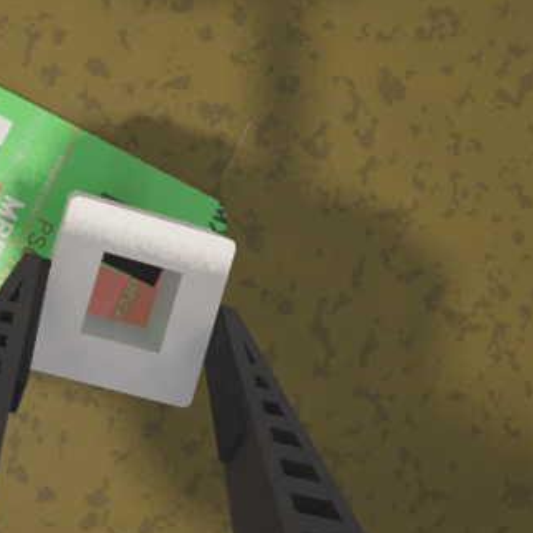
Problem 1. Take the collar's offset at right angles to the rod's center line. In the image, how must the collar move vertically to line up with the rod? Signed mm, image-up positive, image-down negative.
+8 mm
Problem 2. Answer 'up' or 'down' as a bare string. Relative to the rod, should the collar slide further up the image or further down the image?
up
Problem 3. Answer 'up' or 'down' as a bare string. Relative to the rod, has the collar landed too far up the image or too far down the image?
down
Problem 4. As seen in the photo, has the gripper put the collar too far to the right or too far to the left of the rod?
It has put it too far to the left.
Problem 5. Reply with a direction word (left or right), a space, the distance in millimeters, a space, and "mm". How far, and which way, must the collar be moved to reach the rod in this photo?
right 5 mm
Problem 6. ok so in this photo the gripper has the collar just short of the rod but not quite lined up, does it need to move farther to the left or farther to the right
farther to the right
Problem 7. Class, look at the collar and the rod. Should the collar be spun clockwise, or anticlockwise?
clockwise
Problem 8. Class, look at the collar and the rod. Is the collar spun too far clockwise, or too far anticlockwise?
anticlockwise
